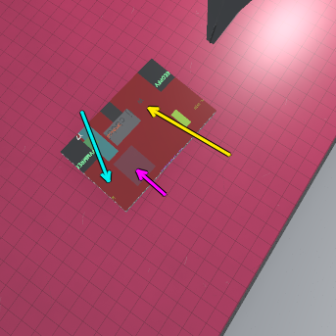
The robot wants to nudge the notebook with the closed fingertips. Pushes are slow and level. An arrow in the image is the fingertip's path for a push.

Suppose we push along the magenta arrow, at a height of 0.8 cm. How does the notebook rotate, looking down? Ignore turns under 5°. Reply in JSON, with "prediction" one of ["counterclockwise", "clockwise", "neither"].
{"prediction": "clockwise"}
